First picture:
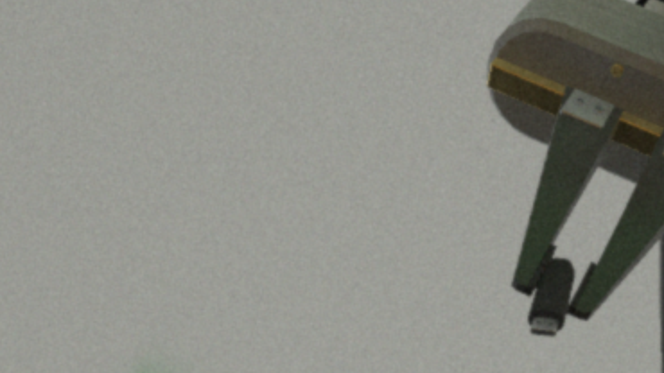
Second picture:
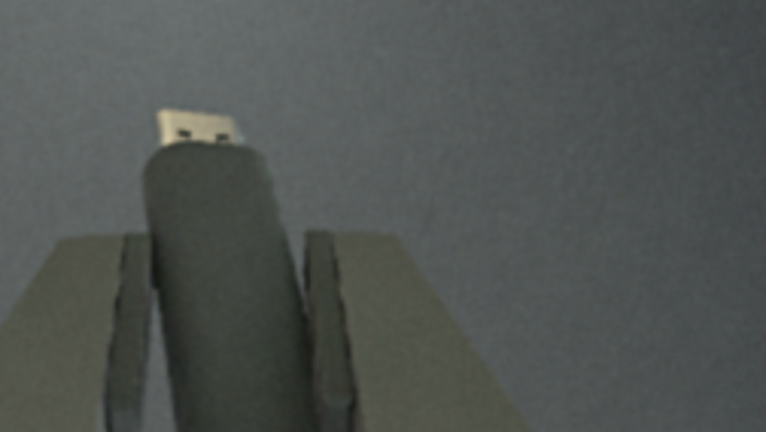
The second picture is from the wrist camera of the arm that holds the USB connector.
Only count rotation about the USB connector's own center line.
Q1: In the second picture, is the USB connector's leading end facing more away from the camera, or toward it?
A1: away

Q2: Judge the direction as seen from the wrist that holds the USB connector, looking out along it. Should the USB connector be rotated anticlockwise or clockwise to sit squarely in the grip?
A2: anticlockwise

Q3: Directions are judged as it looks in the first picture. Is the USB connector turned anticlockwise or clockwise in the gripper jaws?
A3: anticlockwise
